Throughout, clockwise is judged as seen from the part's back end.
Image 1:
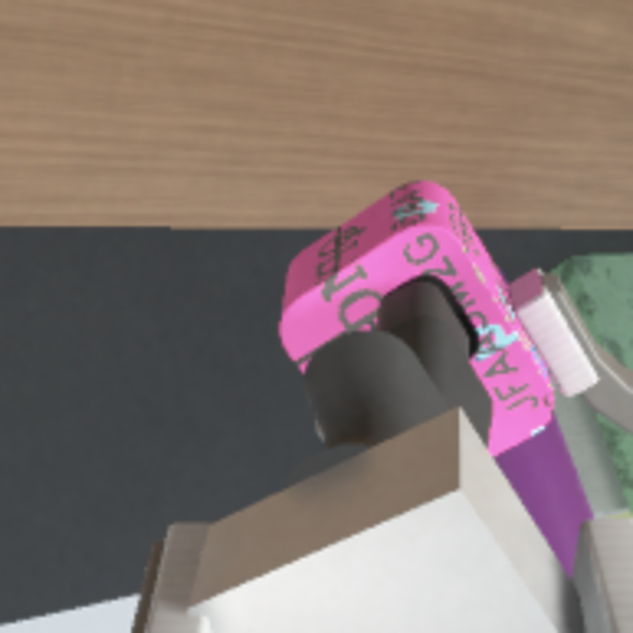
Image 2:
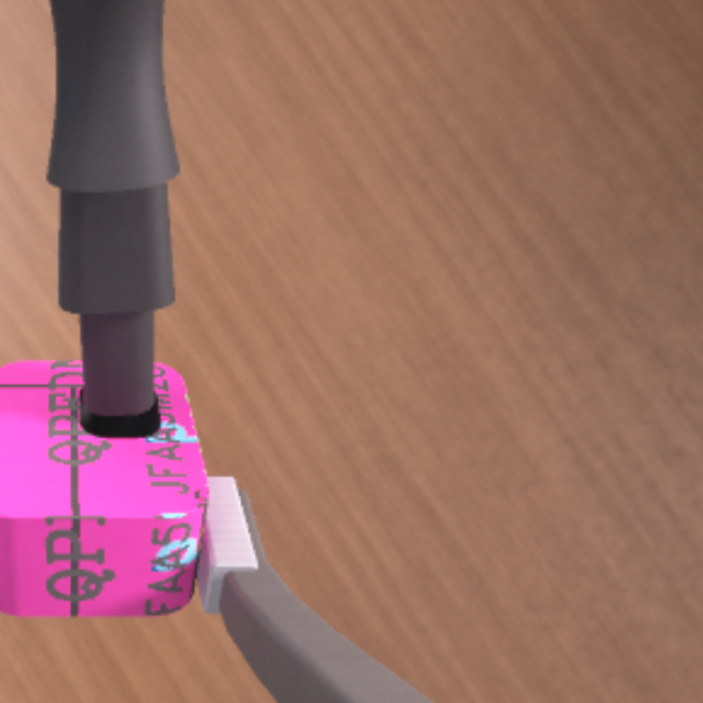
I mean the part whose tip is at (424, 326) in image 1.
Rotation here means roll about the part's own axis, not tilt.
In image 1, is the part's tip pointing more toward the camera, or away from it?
away
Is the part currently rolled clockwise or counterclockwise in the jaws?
counterclockwise
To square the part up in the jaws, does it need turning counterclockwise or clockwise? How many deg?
31.1° clockwise
